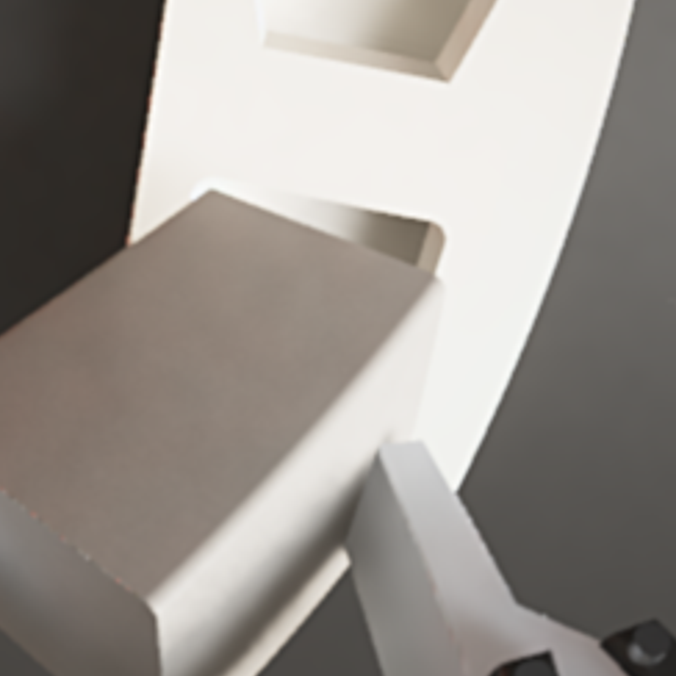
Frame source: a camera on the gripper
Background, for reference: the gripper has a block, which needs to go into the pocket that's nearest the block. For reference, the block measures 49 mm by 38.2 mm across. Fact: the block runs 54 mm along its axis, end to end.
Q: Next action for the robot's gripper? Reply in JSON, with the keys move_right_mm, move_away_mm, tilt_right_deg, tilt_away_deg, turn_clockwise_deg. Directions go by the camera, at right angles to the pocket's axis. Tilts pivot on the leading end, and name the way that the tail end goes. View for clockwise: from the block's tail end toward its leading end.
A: {"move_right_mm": -3.2, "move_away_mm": 6.4, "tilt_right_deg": 32, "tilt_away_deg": -10, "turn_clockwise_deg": 7}

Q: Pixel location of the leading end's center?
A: [307, 359]

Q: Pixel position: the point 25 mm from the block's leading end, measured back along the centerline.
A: [202, 466]

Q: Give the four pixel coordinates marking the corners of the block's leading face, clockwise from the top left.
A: [204, 182], [448, 278], [392, 510], [208, 410]

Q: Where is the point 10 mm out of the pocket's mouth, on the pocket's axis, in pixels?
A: [286, 373]

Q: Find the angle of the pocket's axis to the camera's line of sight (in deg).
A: 32.8

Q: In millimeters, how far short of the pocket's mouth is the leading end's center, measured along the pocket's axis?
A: 15.6 mm

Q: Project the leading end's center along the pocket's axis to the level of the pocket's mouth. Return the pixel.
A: [308, 306]
